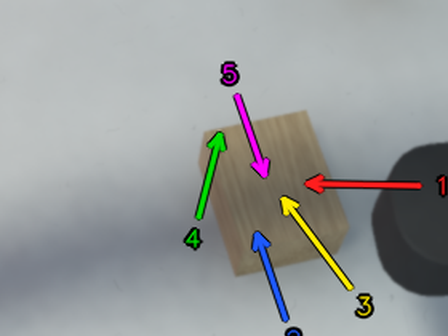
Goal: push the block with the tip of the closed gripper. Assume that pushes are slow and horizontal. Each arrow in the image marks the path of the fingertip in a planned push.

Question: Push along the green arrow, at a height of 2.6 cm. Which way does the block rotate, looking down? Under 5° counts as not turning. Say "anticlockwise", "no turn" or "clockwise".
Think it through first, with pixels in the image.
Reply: The push goes from (198, 217) to (219, 135).
In the image, it goes mostly up.
The center of mass is at (270, 193). Projected to the push's height, it's at (274, 183).
The push's line passes left of the center of mass.
Pushing up, left of the center of mass, turns it clockwise.
Answer: clockwise
